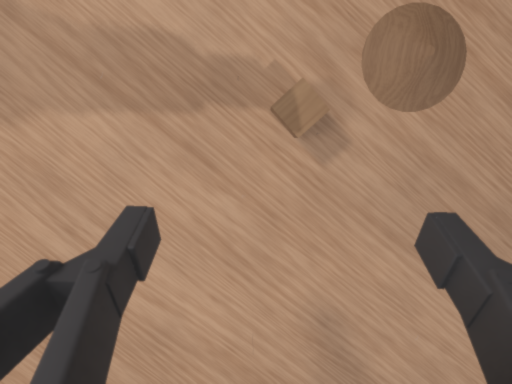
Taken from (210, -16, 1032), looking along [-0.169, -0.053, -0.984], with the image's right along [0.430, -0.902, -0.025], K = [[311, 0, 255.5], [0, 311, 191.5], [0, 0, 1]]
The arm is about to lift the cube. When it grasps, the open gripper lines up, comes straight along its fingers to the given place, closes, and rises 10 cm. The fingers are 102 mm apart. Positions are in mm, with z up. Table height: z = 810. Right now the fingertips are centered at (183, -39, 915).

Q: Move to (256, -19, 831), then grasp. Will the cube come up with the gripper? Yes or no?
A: No

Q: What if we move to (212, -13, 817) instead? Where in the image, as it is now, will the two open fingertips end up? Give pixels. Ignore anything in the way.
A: (187, 131) and (337, 134)

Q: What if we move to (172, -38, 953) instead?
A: (95, 294) and (466, 304)

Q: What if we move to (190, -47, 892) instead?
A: (195, 204) and (417, 209)
